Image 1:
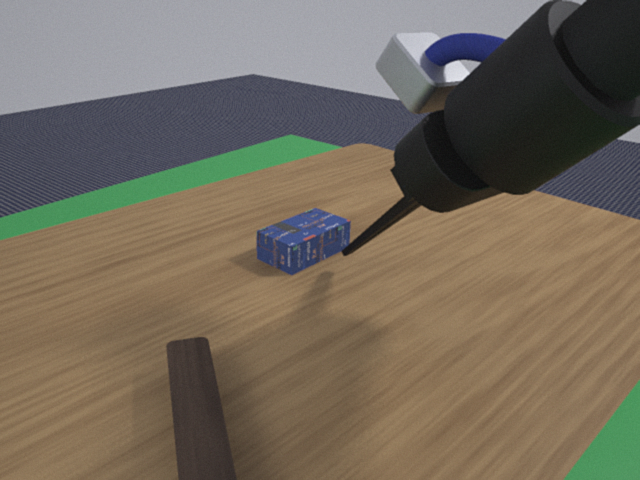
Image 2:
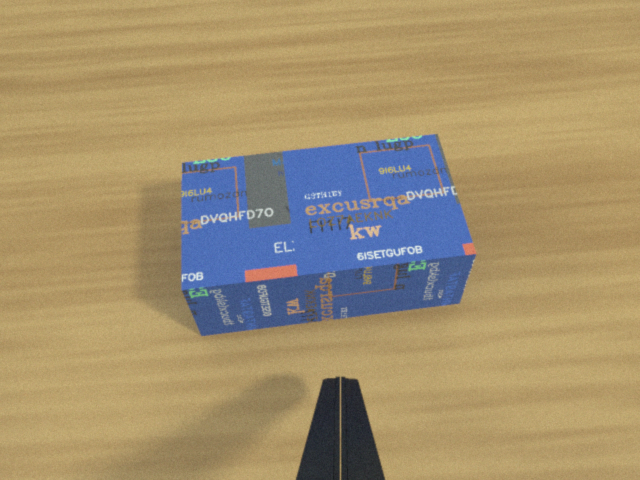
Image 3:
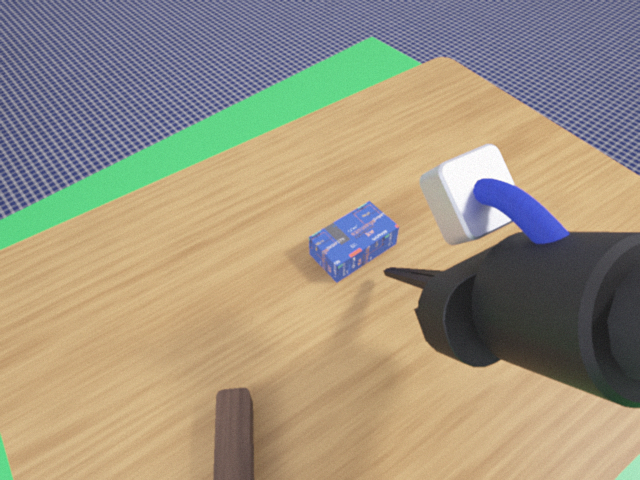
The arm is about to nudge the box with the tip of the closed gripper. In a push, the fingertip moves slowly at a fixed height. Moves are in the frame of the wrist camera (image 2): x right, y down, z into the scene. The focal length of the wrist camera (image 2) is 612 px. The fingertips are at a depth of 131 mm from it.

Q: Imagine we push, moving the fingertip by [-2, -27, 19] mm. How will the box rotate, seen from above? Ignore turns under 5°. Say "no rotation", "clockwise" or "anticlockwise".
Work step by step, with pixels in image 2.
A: The push goes from [340, 386] to [328, 257].
In image 2, it goes mostly up.
The center of mass is at [321, 233]. Projected to the push's height, it's at [321, 225].
The push's line passes through the center of mass.
Pushing up, through the center of mass, slides it with almost no turn.
Answer: no rotation

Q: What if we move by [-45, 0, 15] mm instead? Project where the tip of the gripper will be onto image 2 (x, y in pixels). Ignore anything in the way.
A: [151, 371]

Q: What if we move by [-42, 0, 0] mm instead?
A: [143, 386]

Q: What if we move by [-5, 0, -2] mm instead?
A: [315, 388]

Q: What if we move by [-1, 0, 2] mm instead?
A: [334, 383]
